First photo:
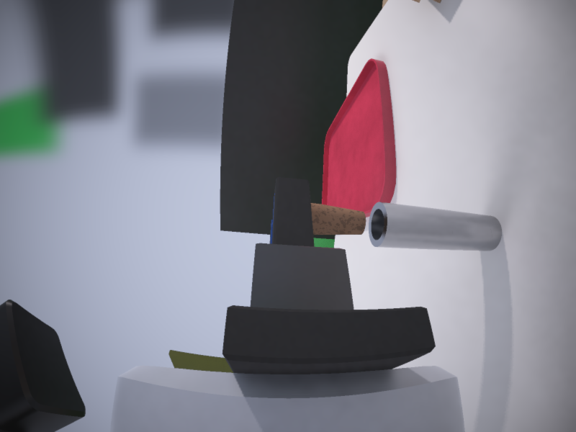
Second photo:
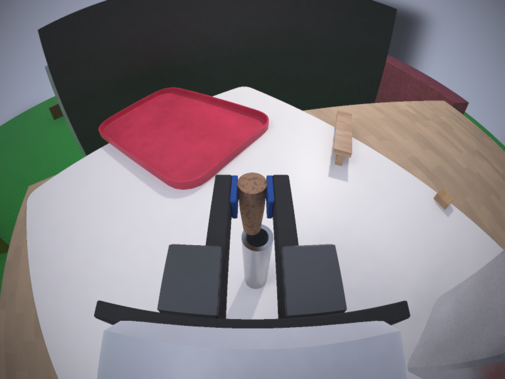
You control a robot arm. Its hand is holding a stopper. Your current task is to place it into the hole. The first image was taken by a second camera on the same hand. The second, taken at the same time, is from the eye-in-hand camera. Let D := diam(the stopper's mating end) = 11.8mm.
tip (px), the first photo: (361, 223)
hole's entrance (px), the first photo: (377, 224)
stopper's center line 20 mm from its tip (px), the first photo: (312, 218)
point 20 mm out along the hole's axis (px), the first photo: (328, 220)
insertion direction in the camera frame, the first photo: [0.99, 0.08, 0.09]
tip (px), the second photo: (251, 227)
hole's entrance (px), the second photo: (257, 237)
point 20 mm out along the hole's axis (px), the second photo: (258, 215)
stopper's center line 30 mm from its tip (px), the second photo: (252, 189)
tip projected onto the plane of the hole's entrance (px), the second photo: (251, 232)
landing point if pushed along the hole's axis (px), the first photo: (373, 224)
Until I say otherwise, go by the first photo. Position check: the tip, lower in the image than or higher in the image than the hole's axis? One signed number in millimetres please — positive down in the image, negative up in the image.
0
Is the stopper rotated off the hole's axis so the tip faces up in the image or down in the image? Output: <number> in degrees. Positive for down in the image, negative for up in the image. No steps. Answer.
0
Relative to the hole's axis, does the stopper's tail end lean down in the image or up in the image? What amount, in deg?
0 degrees
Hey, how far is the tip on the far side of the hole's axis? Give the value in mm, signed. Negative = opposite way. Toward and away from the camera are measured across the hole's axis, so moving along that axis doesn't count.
4
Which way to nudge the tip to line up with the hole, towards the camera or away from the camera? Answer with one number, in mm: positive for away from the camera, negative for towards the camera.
-4
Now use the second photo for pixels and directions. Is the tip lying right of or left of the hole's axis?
left
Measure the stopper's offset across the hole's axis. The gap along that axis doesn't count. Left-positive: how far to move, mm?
-3 mm
